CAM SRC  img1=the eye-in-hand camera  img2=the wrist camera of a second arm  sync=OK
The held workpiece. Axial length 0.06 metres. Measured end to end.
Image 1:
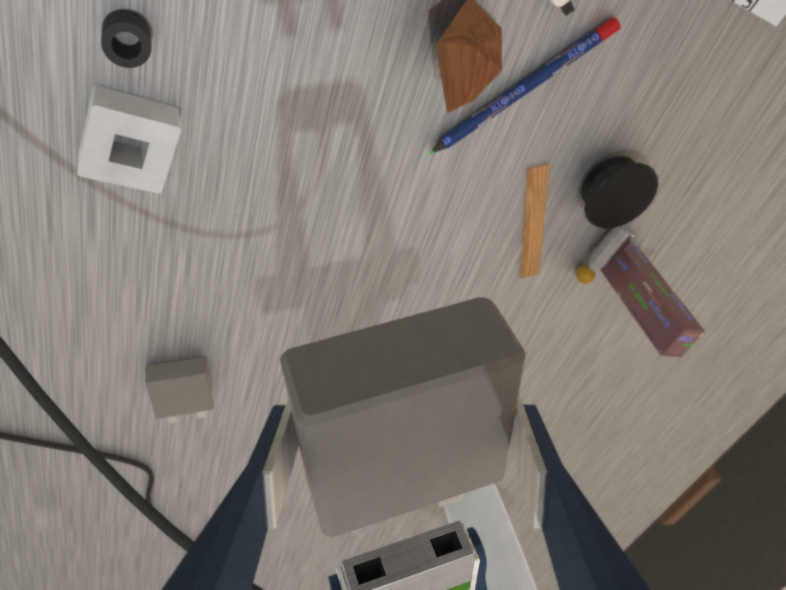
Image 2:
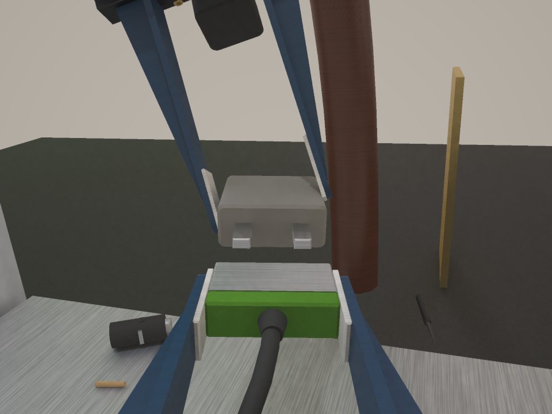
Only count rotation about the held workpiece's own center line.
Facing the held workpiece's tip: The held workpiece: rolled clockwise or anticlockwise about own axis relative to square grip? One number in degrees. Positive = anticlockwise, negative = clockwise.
-20
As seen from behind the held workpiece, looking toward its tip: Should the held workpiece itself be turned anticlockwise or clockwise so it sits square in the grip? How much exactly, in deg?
clockwise, 20°
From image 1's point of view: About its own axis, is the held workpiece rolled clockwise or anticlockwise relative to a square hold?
anticlockwise
